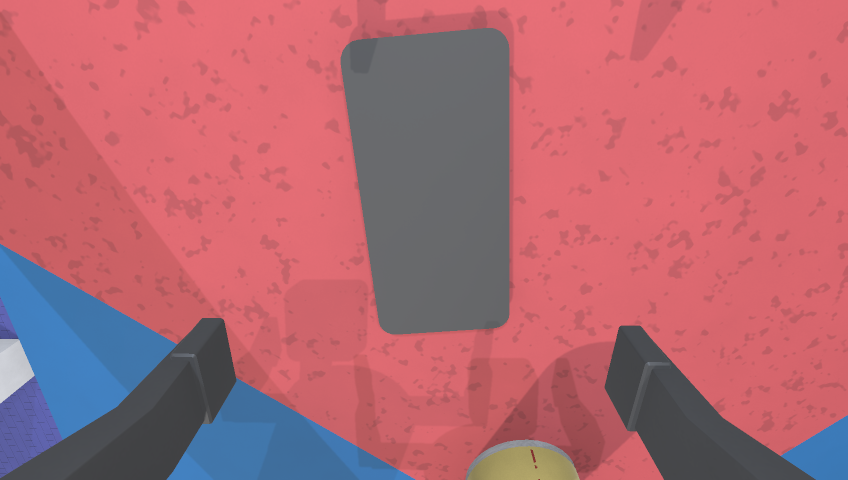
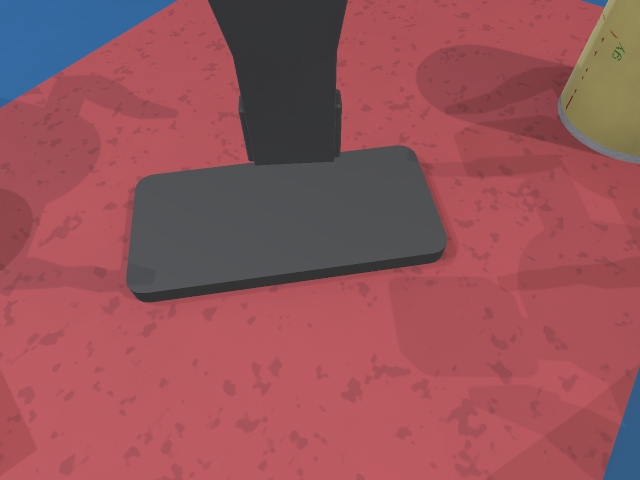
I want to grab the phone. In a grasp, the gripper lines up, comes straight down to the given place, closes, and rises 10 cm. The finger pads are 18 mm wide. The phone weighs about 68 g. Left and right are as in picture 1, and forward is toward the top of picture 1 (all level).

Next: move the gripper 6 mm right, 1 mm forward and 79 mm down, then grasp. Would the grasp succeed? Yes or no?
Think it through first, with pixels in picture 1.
Open fingertips: (321, 233) and (552, 237)
Their height above the table: 26 mm
Way in: clear.
Between the pads: nothing. They close 18 mm short of it.
Answer: No

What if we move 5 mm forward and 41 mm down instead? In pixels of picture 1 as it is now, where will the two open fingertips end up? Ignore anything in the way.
(279, 263) and (566, 268)

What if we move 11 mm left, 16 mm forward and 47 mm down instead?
(250, 229) and (535, 234)

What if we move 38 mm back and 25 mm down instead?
(280, 393) and (564, 398)

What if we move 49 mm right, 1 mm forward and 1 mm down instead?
(416, 345) and (796, 352)

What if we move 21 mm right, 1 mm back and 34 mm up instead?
(265, 469) and (787, 479)

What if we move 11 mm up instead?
(212, 378) and (627, 385)
